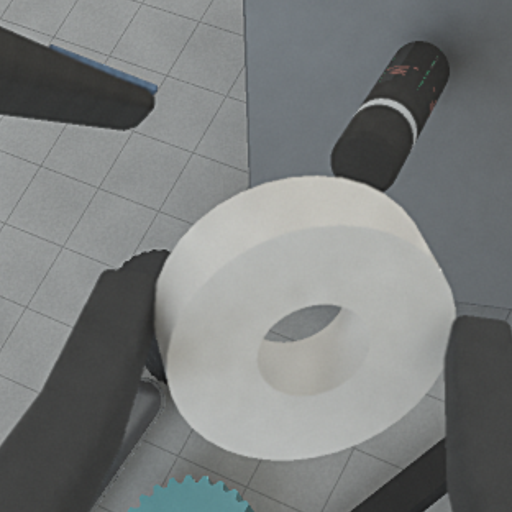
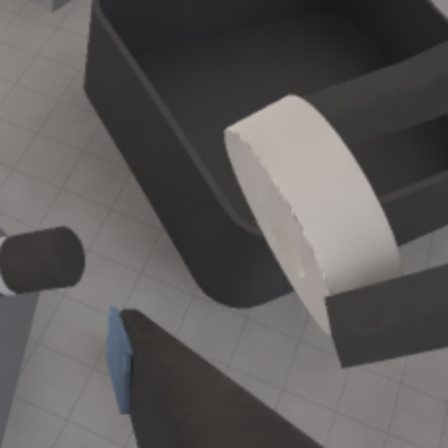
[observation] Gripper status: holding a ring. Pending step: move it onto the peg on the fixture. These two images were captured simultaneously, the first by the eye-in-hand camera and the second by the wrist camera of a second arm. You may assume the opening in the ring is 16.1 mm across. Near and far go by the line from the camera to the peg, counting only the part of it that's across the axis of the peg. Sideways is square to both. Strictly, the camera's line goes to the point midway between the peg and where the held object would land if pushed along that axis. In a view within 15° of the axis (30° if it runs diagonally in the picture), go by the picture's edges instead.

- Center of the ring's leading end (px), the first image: (292, 298)
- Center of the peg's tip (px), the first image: (363, 165)
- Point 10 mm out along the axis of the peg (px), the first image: (348, 190)
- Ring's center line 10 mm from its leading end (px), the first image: (309, 340)
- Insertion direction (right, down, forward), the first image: [0.29, -0.55, 0.79]
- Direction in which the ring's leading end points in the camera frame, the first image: [-0.23, -0.65, 0.72]
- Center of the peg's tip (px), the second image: (71, 255)
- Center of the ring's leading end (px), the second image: (281, 235)
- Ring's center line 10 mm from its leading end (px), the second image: (330, 208)
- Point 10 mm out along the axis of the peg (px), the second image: (116, 248)
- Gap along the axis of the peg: 40.8 mm
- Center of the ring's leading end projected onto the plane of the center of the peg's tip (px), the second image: (79, 267)
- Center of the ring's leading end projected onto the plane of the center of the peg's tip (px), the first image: (359, 184)
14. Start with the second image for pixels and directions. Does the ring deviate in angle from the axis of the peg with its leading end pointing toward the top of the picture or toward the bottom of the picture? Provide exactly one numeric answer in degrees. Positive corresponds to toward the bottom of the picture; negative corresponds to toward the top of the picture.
19
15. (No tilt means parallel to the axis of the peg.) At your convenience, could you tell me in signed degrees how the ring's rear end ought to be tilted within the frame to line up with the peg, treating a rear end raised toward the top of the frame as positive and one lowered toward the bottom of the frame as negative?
-19°
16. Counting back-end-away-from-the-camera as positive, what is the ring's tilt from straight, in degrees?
25 degrees
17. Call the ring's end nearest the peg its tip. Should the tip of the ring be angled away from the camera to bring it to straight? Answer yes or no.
yes
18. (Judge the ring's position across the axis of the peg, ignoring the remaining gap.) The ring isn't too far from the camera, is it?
Yes, it is.
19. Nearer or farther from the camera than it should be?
farther
